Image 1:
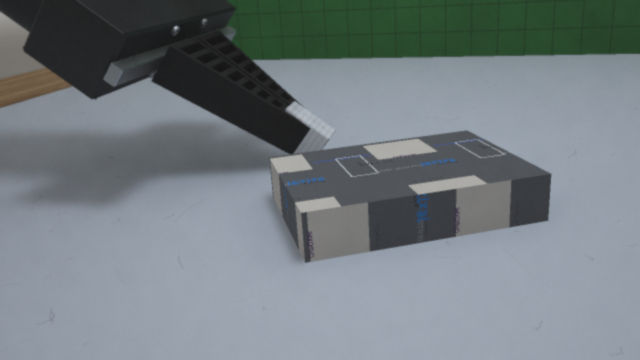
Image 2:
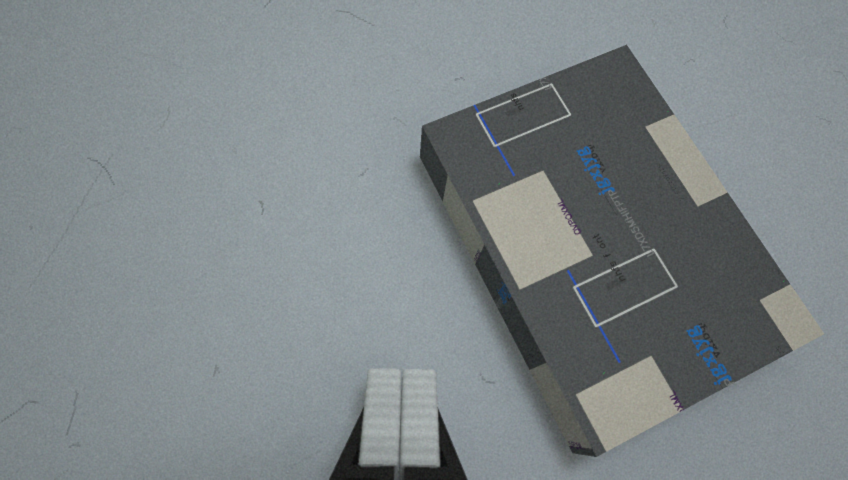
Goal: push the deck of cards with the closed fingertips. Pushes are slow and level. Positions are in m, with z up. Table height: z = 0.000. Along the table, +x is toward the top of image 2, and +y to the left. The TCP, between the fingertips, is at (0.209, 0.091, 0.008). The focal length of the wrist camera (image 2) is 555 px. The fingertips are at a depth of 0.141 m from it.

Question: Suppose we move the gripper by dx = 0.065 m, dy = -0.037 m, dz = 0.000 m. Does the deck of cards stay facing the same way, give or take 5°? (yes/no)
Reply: no

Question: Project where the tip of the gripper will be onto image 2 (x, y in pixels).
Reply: (528, 164)

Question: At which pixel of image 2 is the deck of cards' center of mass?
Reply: (601, 236)

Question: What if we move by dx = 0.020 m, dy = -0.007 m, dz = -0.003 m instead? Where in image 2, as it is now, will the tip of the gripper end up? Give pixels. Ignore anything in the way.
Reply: (429, 320)
